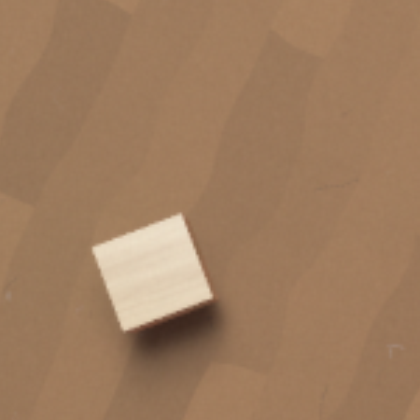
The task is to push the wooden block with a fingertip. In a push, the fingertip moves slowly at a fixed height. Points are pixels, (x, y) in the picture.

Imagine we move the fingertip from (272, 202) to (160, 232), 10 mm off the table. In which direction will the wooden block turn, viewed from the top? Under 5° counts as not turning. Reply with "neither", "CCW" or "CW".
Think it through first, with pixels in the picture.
In the picture, it goes mostly left.
The center of mass is at (157, 274).
The push's line passes above the center of mass.
Pushing left, above the center of mass, turns it counterclockwise.
Answer: CCW
